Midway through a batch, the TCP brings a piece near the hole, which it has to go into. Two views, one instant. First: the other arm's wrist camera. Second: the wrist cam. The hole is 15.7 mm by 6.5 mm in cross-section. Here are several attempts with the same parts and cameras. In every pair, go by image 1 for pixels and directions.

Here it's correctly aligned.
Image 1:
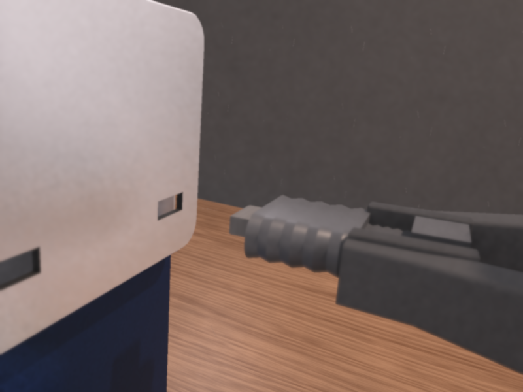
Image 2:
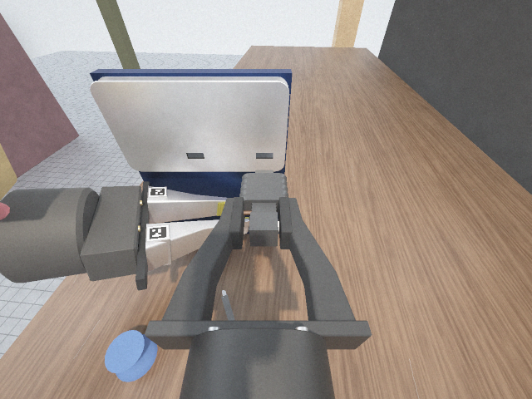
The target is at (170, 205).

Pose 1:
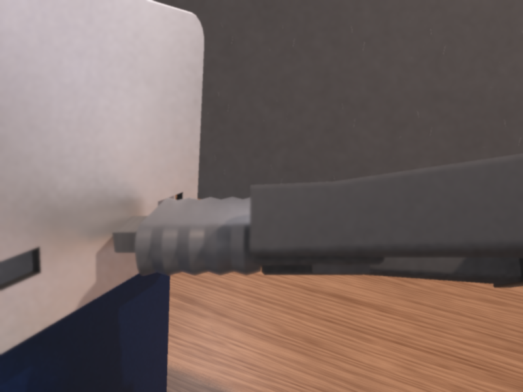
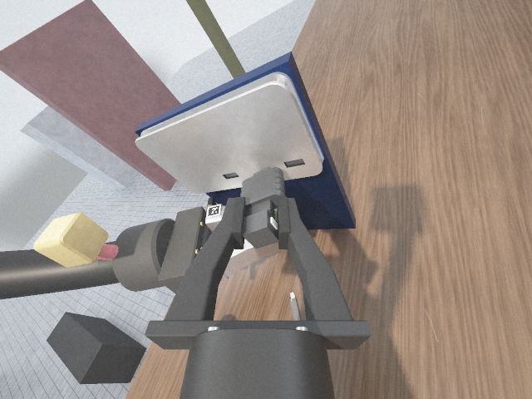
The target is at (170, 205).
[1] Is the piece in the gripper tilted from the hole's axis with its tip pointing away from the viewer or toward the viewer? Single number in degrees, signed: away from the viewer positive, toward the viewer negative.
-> -14.1

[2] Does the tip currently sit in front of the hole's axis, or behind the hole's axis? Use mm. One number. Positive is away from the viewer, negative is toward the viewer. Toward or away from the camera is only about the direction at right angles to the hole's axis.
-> -26.8

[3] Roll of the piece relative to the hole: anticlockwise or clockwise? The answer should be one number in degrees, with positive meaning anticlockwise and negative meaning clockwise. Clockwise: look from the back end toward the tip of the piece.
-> 1.5

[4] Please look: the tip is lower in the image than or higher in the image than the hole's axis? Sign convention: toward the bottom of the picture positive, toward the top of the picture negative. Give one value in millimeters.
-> 11.2

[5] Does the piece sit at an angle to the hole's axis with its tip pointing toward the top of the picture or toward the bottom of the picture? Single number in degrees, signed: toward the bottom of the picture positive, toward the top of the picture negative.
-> 12.0

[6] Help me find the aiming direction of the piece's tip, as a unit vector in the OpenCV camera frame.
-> [-1.00, 0.02, 0.08]

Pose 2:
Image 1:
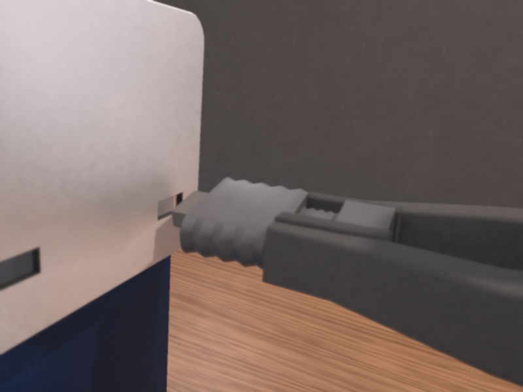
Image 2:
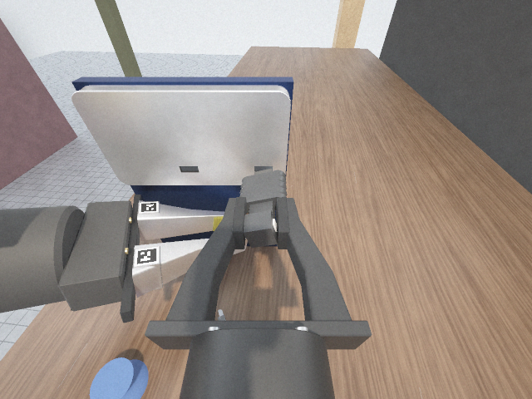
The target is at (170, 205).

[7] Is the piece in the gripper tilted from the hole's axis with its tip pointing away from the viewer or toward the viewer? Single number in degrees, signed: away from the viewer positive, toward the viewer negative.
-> 1.2

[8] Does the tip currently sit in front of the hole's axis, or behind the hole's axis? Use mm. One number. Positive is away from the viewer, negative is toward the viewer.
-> 0.2

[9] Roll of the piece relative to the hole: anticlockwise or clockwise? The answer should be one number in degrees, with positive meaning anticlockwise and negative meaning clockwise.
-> 15.6

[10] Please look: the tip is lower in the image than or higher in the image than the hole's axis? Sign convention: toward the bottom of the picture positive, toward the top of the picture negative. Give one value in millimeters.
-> -0.2

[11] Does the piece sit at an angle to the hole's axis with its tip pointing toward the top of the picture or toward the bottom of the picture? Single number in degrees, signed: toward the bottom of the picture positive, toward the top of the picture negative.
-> -0.3

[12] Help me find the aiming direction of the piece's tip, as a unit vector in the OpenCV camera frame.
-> [-0.92, -0.16, 0.36]

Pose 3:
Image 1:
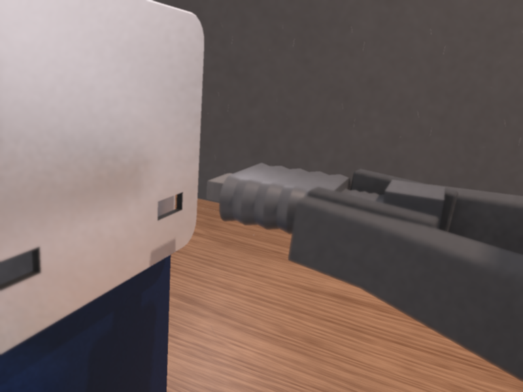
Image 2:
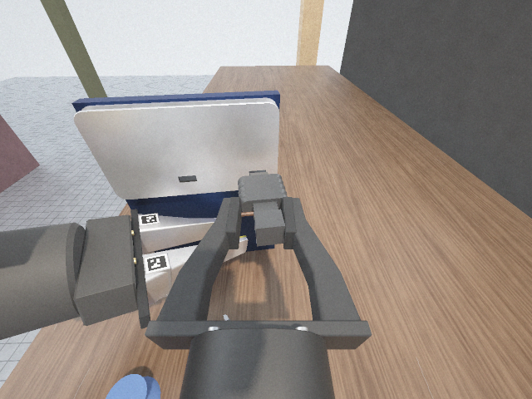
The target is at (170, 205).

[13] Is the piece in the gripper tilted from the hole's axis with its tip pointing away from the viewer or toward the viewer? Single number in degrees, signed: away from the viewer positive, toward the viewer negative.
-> 0.0

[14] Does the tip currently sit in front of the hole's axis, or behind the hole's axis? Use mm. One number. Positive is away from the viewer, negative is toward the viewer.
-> -3.3

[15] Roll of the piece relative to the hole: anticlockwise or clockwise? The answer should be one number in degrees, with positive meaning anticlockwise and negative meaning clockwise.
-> 0.0

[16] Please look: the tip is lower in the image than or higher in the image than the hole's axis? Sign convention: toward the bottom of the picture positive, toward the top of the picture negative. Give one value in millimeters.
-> -9.3

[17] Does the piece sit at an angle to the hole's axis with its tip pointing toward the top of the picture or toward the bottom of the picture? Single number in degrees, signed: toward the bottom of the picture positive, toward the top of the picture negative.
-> 0.0

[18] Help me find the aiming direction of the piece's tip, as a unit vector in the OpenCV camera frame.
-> [-0.93, -0.16, 0.34]
